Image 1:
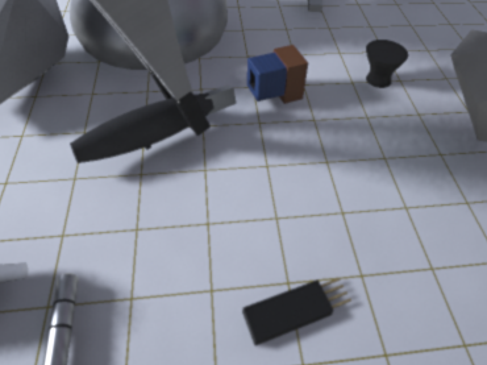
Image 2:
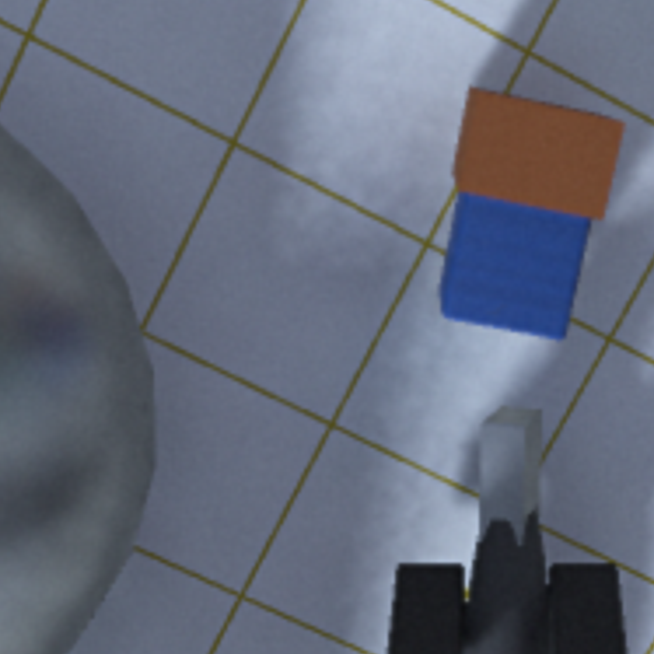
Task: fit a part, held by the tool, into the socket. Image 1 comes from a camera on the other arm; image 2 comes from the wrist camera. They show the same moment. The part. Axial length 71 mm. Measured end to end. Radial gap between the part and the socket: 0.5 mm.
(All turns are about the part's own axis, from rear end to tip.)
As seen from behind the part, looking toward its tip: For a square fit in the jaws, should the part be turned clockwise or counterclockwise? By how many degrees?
16° clockwise
